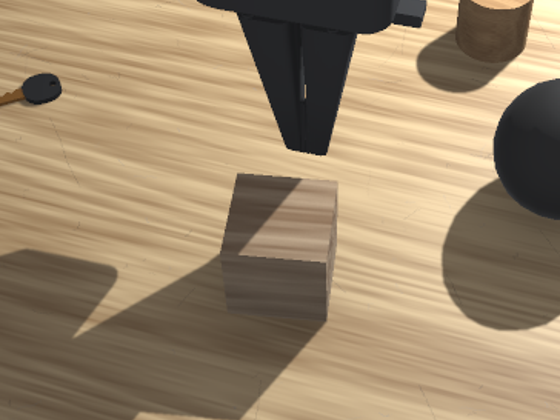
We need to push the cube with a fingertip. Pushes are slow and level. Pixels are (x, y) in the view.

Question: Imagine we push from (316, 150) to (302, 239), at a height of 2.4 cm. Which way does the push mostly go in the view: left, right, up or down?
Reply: down

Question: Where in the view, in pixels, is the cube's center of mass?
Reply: (282, 247)

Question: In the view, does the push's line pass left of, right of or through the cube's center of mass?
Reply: Right of it

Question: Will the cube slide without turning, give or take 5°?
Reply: No.
